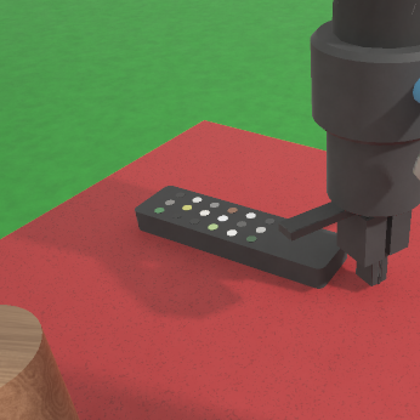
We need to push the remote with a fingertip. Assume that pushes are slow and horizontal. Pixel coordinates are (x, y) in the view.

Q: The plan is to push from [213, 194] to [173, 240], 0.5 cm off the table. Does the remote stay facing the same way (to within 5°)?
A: No.
